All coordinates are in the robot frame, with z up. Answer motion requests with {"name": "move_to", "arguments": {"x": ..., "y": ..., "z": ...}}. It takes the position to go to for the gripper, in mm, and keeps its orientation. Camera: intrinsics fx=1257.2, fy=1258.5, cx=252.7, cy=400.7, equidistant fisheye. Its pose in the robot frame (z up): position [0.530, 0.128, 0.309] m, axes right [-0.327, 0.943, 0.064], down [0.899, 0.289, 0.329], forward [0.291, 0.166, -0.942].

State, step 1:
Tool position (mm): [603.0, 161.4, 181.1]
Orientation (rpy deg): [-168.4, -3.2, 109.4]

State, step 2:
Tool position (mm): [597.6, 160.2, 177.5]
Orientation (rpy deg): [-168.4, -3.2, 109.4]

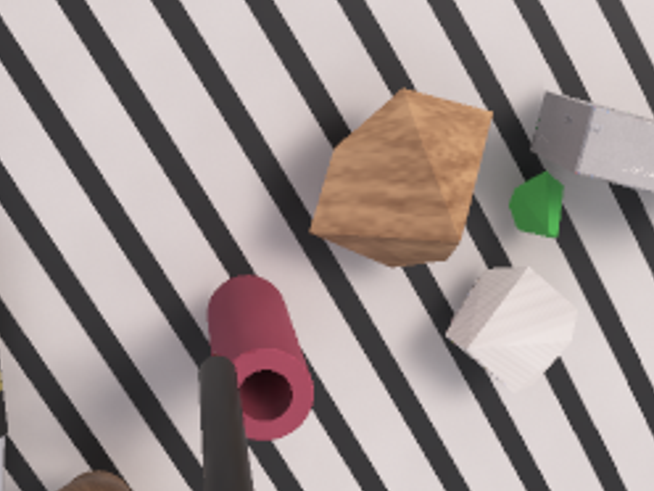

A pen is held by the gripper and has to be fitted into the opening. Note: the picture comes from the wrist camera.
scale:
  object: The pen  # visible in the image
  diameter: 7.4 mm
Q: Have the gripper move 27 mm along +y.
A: {"name": "move_to", "arguments": {"x": 597.6, "y": 187.2, "z": 177.5}}
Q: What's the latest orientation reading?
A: [-168.4, -3.2, 109.4]
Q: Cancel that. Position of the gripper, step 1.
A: [603.0, 161.4, 181.1]
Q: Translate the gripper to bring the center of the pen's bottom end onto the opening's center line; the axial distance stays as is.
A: {"name": "move_to", "arguments": {"x": 603.4, "y": 173.1, "z": 177.5}}
